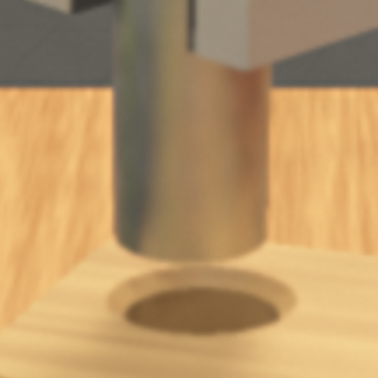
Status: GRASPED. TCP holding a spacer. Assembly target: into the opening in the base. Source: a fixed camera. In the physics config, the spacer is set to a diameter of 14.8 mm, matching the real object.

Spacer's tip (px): x=190, y=234
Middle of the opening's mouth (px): x=202, y=299
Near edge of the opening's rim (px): x=202, y=328
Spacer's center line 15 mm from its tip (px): x=191, y=86
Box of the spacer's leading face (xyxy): [113, 205, 267, 264]
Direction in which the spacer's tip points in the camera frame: [0.03, 0.92, 0.40]
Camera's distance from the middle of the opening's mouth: 28.2 cm
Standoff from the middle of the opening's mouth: 0.0063 m
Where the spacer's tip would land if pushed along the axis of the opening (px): x=190, y=295
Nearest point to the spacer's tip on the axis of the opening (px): x=202, y=238
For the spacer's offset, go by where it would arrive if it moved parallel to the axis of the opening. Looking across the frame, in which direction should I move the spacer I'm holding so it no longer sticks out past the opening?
To the right.
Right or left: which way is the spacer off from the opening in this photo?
It's off to the left.
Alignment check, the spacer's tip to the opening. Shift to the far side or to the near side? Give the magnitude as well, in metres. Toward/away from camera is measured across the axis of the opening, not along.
Near side, 0.0012 m
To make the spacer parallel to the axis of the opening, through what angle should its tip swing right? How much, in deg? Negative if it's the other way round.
1
